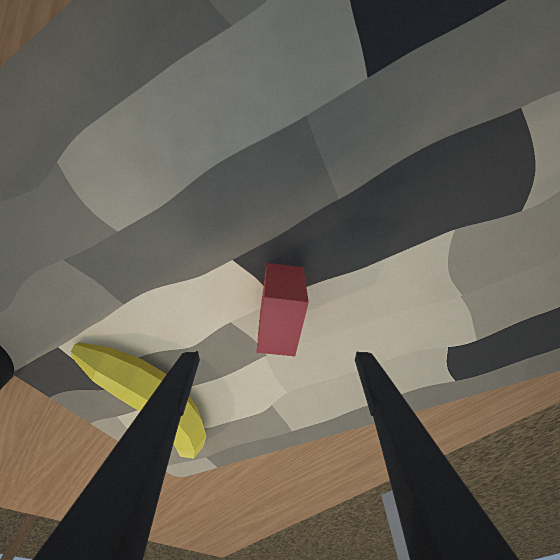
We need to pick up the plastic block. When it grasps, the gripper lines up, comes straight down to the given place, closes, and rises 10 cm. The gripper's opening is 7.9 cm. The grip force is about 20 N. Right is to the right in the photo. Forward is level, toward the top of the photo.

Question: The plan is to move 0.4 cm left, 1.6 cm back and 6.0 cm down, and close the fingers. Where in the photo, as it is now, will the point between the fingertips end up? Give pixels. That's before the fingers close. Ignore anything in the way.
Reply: (272, 307)

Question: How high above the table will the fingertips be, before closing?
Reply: 1.3 cm

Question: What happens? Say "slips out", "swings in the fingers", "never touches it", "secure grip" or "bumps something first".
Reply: secure grip
